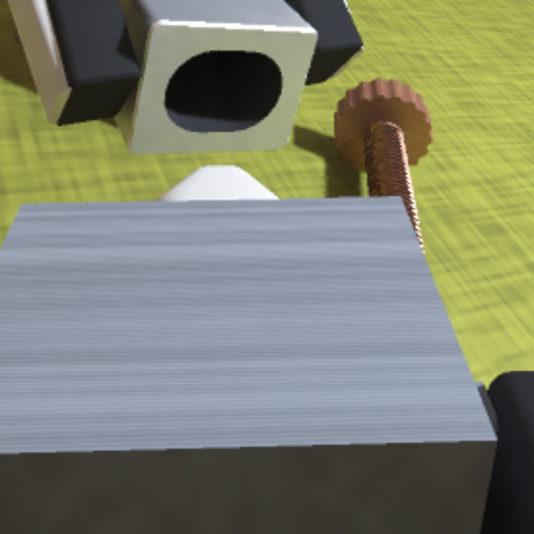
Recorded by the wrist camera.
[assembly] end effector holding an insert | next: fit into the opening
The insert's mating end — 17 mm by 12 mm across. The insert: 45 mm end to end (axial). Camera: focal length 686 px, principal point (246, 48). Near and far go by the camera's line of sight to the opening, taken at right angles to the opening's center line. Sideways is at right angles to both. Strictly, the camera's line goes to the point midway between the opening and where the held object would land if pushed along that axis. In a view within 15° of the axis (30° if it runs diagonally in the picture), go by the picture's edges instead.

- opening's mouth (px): (225, 92)
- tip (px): (219, 185)
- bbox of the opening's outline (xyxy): [164, 50, 282, 132]
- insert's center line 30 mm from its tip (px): (214, 396)
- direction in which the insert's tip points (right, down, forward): [-0.02, -0.38, 0.92]
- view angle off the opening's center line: 37.4°
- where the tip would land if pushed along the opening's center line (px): (169, 98)
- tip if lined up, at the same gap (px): (283, 174)

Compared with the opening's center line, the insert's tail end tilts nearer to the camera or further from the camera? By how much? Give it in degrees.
nearer, 14.7°

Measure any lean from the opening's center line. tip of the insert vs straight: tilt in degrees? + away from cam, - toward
+14.7°

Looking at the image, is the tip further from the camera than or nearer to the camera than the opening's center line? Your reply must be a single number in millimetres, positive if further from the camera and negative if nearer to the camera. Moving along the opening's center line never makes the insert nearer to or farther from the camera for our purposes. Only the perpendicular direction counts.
-4.6

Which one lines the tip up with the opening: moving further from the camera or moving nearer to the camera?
further

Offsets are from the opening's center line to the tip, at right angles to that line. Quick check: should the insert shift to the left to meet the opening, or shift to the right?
It should shift to the right.

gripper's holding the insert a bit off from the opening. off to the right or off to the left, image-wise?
to the left

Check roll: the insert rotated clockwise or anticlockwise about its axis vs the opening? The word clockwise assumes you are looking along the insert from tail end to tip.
anticlockwise

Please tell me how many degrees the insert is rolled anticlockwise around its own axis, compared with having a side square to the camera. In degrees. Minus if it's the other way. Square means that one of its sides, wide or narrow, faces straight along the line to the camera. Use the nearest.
2.3

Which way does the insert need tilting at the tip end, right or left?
Left

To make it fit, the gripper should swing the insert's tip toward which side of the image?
Left
